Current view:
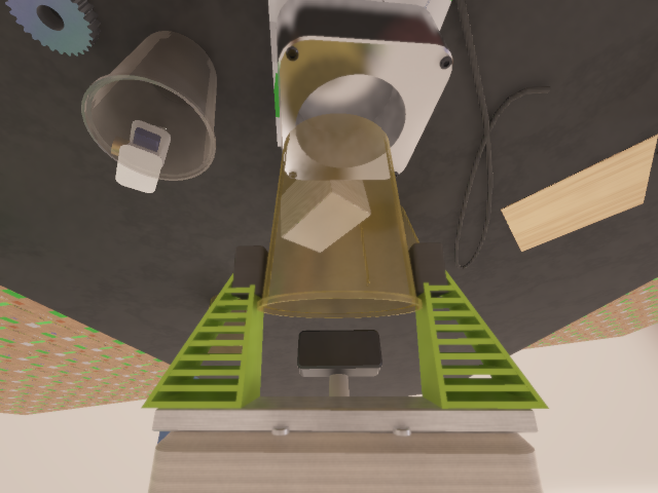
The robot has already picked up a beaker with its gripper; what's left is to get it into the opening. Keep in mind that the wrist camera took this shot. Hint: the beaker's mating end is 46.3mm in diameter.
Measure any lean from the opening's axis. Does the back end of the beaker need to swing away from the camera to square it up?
No
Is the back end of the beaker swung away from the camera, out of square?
Yes
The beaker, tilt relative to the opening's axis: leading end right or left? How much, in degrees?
Right, 7 degrees
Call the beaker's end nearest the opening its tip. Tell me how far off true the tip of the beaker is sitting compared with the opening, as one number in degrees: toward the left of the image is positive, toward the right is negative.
-7°
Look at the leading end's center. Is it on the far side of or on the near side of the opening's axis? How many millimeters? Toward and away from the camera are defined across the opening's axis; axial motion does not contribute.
Near side, 1.9 mm
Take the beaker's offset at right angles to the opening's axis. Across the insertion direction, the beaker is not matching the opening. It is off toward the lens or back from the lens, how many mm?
Toward the lens, 1.9 mm.
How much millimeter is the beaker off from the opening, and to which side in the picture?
8.2 mm to the left
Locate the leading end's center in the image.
(336, 153)
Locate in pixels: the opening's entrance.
(350, 129)
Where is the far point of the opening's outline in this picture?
(355, 166)
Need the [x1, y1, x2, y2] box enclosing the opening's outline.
[295, 74, 405, 167]
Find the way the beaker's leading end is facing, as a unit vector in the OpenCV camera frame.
[-0.01, -0.94, 0.33]
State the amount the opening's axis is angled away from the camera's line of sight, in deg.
41 degrees
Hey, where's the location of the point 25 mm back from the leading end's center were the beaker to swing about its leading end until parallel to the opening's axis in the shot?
(343, 199)
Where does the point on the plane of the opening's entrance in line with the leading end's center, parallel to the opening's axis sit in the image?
(332, 129)
